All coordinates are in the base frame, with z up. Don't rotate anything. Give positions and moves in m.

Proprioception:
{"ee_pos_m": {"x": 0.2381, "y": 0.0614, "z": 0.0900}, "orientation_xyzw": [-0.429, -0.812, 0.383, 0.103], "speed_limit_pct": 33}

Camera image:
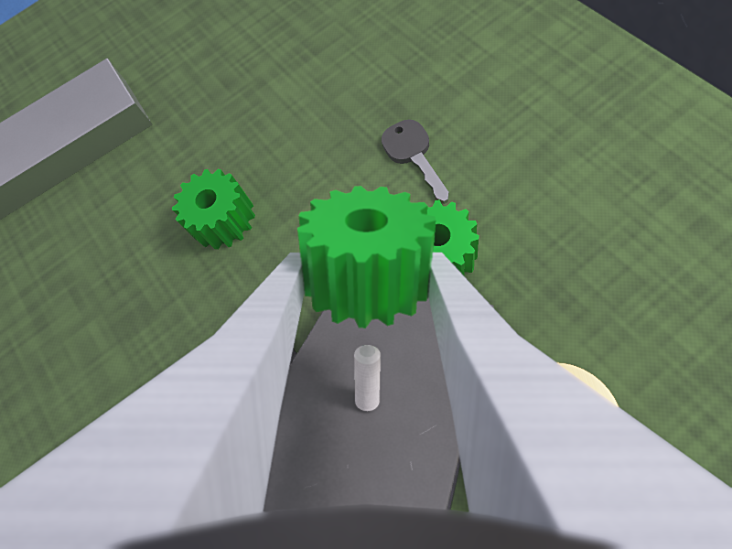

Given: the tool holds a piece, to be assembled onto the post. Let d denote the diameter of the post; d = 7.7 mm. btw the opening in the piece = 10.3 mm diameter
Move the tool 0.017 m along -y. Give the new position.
{"x": 0.2381, "y": 0.0444, "z": 0.0900}
